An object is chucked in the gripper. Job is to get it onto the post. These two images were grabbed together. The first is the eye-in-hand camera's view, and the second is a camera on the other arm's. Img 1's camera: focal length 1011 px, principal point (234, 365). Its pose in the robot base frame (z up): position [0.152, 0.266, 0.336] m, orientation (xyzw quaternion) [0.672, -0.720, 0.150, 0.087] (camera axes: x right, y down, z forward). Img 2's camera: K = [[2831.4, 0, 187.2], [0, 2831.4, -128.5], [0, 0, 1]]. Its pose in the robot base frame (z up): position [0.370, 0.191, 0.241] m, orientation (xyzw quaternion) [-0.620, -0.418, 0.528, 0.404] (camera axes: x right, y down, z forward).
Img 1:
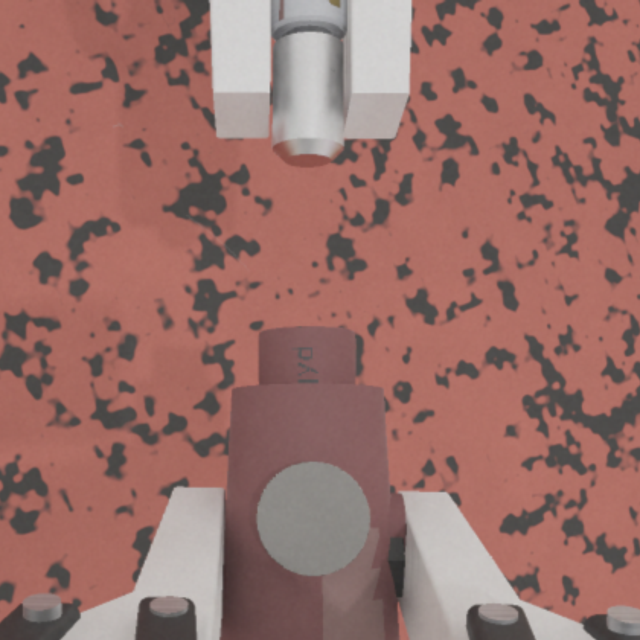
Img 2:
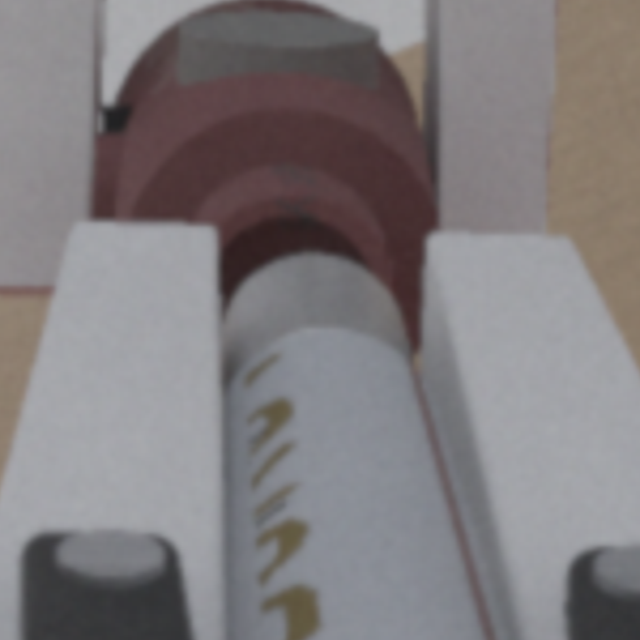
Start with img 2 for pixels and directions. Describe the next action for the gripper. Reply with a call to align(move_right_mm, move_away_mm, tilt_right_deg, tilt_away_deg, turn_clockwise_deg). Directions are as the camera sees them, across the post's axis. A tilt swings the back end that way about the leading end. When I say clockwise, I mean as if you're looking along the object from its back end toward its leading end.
align(1.1, -4.7, 1, 0, 0)
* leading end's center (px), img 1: (306, 332)
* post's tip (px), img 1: (307, 160)
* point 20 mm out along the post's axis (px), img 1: (307, 283)
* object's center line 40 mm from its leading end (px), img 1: (308, 580)
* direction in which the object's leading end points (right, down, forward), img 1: [0.00, -1.00, 0.10]
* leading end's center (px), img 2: (289, 299)
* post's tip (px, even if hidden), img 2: (311, 336)
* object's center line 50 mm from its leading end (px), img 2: (264, 153)
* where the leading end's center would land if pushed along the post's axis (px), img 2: (305, 410)
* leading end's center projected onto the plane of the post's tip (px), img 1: (307, 169)
